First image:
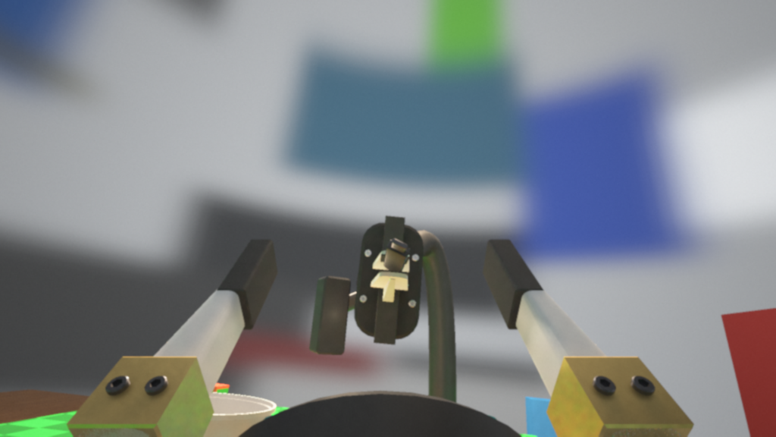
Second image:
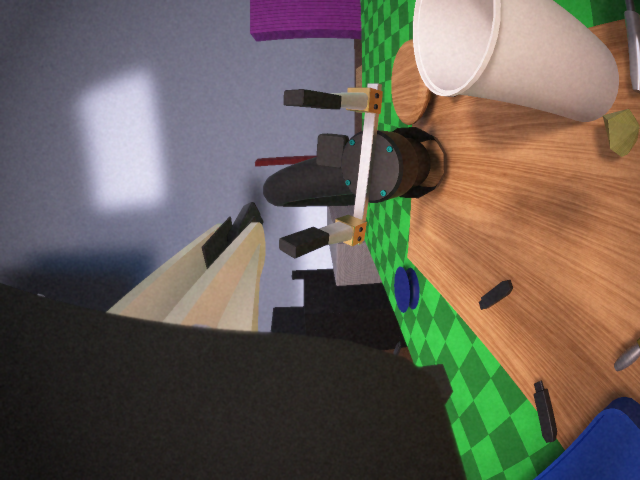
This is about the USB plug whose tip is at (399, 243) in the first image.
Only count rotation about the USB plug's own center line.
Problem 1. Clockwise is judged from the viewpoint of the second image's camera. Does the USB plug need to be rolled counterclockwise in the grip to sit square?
no
